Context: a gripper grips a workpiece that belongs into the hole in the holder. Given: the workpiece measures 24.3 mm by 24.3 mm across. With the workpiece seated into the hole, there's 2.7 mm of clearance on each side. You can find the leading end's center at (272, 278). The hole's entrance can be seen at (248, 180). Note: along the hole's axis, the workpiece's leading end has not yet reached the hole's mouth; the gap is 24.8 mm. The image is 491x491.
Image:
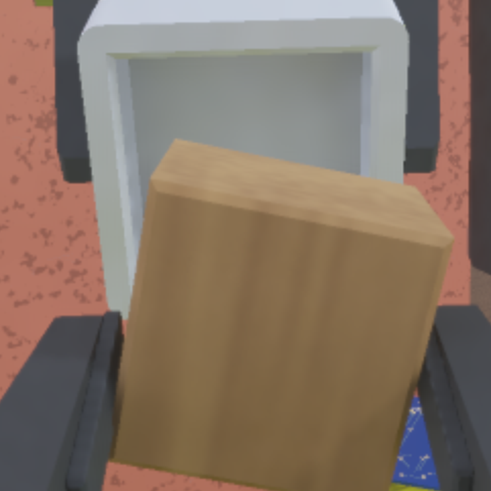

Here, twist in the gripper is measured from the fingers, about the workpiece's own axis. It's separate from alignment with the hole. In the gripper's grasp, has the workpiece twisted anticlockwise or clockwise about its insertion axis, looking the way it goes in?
Clockwise
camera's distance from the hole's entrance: 13.6 cm
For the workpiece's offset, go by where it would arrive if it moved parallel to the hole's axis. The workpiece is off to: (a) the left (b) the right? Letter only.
b
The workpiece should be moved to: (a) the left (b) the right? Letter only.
a
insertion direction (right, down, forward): [-0.01, -0.54, 0.84]
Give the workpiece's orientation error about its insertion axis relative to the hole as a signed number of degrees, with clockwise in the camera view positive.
13°
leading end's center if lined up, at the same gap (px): (247, 269)
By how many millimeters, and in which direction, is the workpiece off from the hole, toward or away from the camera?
1 mm away from the camera
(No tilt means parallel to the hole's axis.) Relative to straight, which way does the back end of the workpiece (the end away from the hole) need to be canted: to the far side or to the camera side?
Far side
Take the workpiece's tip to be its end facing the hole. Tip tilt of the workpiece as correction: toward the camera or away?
As correction, the tip should be tilted 12° toward the camera.
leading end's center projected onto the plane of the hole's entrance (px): (269, 187)
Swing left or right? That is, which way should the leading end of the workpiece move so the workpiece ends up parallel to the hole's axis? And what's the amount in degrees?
1° left
